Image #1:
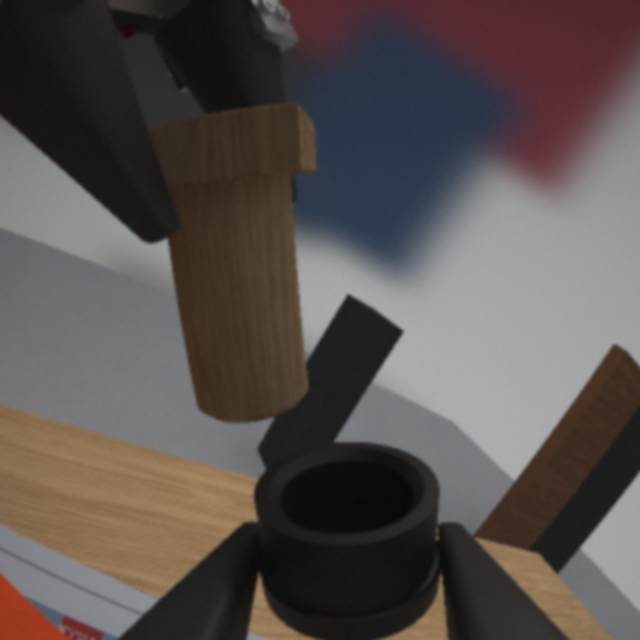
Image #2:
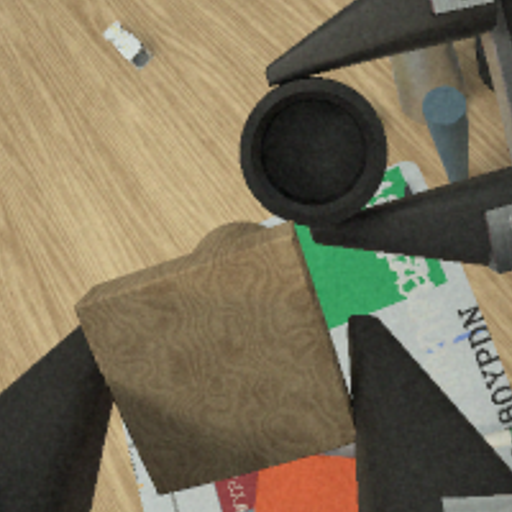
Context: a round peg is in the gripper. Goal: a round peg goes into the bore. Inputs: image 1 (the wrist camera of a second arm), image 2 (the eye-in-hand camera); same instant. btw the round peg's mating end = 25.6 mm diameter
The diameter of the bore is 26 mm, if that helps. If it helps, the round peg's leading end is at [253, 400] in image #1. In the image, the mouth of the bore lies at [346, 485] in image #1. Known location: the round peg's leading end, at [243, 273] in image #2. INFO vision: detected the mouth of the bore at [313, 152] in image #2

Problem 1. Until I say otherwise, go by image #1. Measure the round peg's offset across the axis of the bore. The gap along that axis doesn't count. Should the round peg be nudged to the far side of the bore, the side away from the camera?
No

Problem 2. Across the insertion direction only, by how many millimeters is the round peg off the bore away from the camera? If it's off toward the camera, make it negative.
+26.8 mm

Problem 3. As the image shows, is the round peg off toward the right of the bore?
No

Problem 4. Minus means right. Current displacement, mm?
17.6 mm

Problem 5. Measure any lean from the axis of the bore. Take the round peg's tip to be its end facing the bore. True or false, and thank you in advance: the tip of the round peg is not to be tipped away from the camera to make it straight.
True

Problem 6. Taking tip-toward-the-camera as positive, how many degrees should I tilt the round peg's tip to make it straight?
2 degrees

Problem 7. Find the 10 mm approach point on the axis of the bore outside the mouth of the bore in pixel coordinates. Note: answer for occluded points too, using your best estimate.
[344, 438]

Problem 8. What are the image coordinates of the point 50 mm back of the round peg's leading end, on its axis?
[225, 176]

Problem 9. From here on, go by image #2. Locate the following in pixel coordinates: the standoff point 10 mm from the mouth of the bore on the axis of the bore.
[313, 155]

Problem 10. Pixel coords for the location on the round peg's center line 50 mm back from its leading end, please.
[225, 351]

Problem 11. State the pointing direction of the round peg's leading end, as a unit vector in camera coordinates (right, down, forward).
[0.00, -0.22, 0.97]

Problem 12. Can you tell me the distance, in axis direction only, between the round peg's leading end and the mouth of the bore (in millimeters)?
8.1 mm

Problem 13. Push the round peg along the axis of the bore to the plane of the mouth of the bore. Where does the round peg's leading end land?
[247, 265]

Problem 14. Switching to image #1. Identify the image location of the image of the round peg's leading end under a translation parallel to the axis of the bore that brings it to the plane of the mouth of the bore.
[257, 432]
